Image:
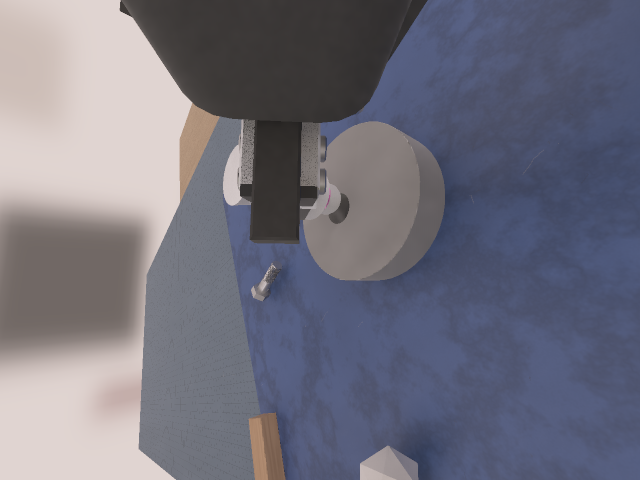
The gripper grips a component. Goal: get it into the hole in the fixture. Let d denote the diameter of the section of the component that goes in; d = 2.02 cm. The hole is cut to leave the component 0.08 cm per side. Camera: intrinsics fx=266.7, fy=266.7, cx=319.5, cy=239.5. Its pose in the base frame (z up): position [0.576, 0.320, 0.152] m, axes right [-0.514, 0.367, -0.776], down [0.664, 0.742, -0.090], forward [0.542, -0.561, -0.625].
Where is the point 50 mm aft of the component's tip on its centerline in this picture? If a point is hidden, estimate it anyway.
(266, 182)

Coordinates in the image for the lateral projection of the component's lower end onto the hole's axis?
(327, 206)

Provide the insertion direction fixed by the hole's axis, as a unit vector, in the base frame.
[0.00, 0.00, -1.00]

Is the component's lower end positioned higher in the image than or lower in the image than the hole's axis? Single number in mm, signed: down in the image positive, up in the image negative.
-4.3

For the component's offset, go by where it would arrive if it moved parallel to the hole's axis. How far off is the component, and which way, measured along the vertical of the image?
4.3 mm toward the top

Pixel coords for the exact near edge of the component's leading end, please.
(340, 202)

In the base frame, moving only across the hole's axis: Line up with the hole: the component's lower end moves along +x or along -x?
+x

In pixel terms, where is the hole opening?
(338, 208)

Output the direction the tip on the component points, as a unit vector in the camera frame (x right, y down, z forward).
[0.74, 0.09, 0.67]

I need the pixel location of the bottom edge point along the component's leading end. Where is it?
(328, 212)

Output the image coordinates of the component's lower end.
(331, 200)

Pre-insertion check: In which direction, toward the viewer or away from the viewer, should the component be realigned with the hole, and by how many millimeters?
Away from the viewer, 2.8 mm

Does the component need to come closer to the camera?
No.

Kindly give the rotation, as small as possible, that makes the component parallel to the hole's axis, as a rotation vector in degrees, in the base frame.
[2, 3, 0]

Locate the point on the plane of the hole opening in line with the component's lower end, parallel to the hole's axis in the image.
(342, 203)

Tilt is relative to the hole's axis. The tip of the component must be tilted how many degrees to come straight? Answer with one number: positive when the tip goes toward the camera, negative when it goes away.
+3°

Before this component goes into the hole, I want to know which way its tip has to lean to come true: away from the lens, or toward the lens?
Toward the lens
